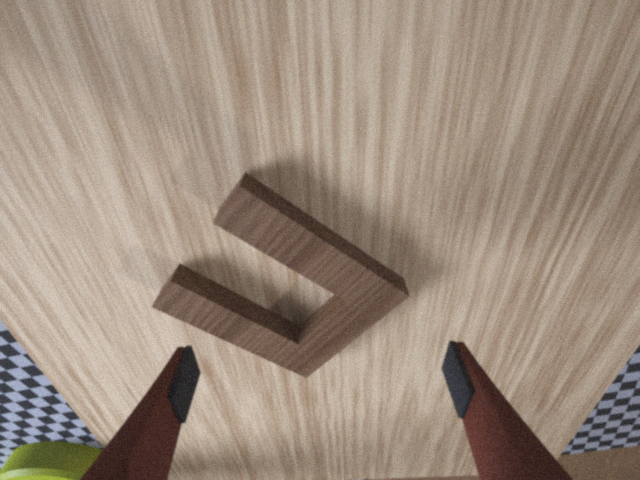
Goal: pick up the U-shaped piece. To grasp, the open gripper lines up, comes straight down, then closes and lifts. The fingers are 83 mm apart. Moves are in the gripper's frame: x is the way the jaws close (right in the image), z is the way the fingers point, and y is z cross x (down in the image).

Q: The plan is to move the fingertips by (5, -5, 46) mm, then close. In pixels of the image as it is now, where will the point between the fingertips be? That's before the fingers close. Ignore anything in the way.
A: (330, 260)

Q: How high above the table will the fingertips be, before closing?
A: 5 mm

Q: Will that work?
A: Yes

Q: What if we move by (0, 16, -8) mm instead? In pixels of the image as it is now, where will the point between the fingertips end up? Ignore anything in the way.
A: (321, 405)

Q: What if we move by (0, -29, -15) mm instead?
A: (320, 333)

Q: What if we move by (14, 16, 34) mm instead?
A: (352, 314)

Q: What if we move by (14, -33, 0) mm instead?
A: (368, 281)

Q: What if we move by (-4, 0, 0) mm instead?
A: (308, 356)

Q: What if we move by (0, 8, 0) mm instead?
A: (321, 371)
